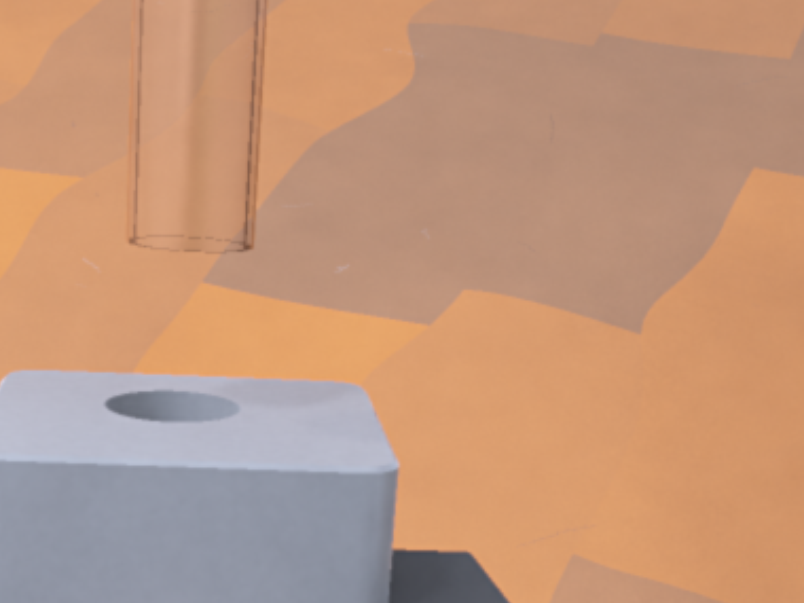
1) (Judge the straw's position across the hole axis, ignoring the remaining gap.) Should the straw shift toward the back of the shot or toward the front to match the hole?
Toward the back

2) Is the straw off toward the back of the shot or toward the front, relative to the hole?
Toward the front

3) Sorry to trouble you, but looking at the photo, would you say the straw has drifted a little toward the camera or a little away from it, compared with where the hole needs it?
toward

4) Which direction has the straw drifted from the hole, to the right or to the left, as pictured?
It has drifted to the right.

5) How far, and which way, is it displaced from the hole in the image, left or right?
1 mm right

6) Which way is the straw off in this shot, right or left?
It's off to the right.
